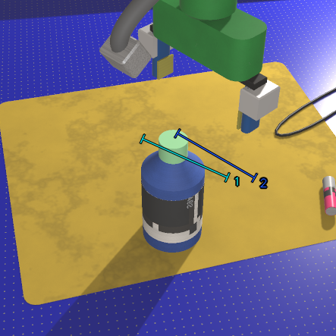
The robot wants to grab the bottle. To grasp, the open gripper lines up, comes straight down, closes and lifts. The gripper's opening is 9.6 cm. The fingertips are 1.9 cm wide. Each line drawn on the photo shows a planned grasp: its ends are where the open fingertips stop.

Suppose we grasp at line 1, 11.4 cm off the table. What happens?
It's held firmly, and lifts cleanly.
